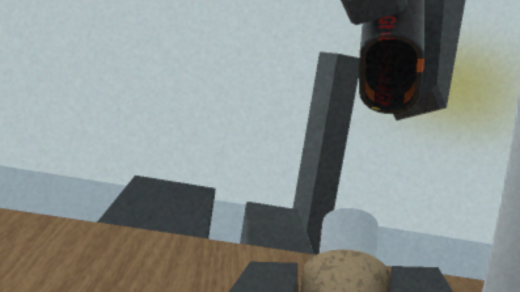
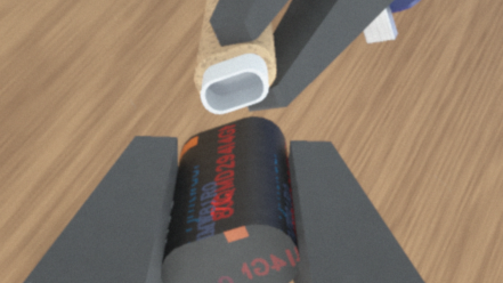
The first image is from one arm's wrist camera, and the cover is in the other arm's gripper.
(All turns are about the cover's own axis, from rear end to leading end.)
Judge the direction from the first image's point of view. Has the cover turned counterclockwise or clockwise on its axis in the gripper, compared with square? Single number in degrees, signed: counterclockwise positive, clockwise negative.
-22
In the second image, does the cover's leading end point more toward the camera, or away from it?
away
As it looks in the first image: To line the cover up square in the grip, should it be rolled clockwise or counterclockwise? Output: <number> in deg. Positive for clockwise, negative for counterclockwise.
-22
